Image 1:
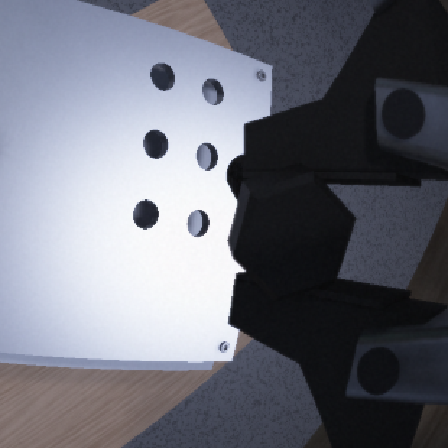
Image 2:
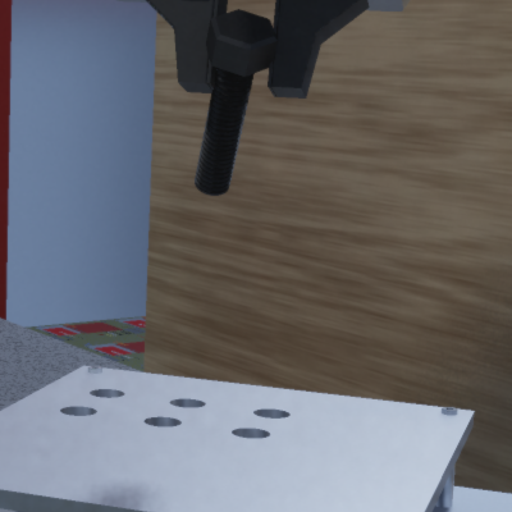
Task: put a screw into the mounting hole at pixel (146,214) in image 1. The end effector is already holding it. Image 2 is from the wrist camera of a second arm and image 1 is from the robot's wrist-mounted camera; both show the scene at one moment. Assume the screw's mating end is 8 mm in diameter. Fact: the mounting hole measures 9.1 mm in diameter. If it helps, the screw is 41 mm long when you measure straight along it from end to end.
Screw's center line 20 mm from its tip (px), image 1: (264, 197)
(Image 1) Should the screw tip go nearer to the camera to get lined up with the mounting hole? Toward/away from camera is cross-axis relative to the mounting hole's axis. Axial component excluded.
No
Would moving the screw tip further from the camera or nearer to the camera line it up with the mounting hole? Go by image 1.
Further
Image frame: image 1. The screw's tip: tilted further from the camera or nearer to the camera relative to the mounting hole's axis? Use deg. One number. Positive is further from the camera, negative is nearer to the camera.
+32
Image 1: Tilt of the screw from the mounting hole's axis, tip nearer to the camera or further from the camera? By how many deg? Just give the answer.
32 degrees further
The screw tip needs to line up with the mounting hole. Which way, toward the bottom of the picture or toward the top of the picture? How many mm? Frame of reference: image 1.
10.1 mm down
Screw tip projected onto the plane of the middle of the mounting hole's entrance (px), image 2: (200, 440)
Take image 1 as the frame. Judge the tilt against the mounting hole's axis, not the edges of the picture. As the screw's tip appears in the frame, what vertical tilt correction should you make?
Tip tilted down
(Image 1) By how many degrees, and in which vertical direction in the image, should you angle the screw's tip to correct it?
12° down
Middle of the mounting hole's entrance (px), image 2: (250, 433)
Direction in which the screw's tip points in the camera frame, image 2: [-0.11, 0.71, 0.70]
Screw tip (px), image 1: (246, 174)
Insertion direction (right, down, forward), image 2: [-0.03, 0.98, 0.19]
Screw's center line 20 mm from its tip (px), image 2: (226, 111)
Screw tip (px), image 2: (211, 185)
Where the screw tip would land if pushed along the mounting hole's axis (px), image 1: (117, 179)
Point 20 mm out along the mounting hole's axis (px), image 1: (181, 218)
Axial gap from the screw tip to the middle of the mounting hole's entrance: 58.2 mm
